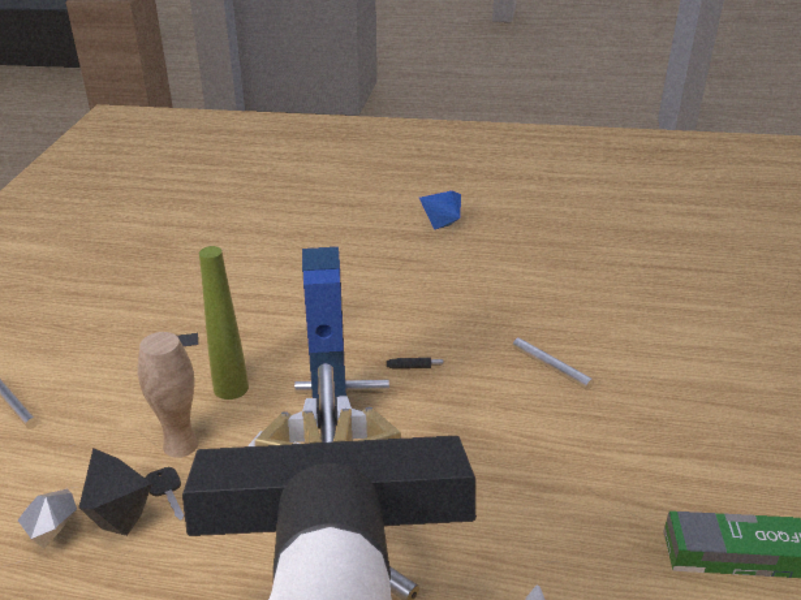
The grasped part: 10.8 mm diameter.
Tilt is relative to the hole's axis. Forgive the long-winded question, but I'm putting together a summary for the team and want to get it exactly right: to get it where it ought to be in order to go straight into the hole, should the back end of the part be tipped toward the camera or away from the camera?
Toward
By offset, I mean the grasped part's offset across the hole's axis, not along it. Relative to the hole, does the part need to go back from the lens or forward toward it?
Forward toward the lens, 5 mm.
